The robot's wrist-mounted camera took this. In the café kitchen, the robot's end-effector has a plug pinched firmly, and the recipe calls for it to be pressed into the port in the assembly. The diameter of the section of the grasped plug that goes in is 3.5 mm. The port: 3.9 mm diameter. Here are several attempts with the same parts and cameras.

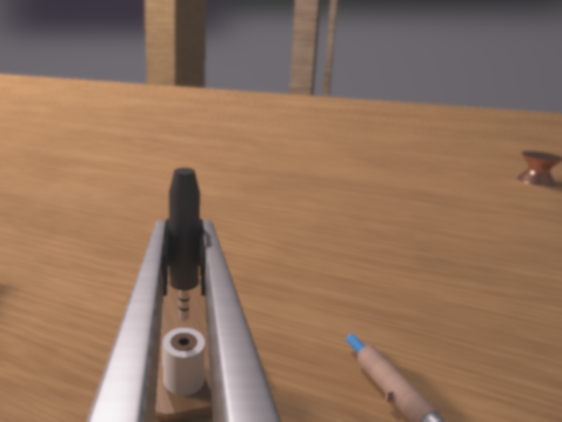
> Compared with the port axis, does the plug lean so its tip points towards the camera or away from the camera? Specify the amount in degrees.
0°

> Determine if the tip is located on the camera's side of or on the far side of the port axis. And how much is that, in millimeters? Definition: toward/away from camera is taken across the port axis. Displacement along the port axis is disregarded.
1.7 mm to the far side
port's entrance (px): (183, 341)
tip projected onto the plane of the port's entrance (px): (184, 338)
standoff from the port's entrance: 7.6 mm

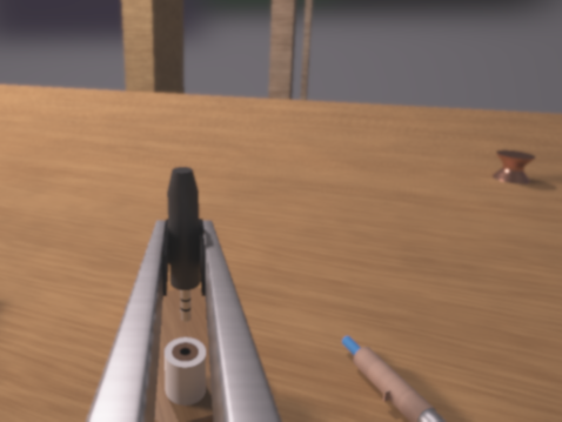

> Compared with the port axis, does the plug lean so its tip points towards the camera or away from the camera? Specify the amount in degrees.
1° towards

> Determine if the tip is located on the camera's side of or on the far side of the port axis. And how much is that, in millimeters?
0.8 mm to the far side
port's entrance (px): (185, 351)
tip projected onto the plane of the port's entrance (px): (186, 349)
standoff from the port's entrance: 11.8 mm

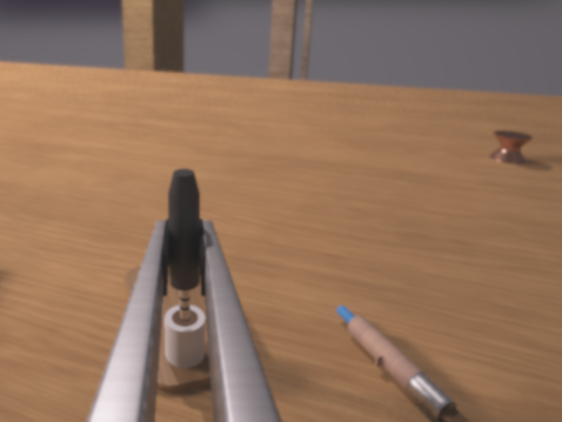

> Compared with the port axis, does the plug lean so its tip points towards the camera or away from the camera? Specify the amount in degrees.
0°

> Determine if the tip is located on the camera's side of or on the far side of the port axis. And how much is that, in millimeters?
4.3 mm to the camera's side
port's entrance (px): (184, 317)
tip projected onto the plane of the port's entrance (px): (184, 326)
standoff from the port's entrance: 3.4 mm
